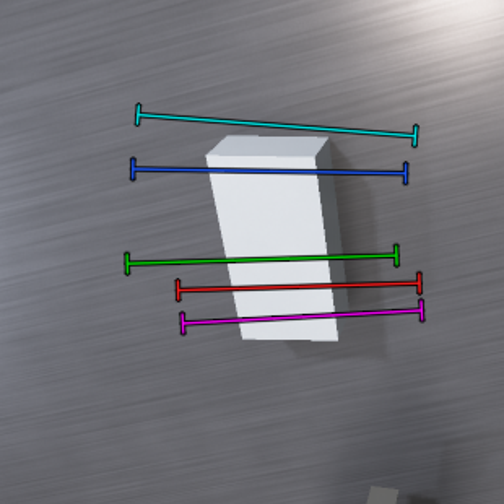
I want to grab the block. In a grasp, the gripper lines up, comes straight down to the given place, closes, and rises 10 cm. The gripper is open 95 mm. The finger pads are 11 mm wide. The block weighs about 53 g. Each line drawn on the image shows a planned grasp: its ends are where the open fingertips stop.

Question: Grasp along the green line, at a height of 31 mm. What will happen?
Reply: The fingers miss it, and close on air.
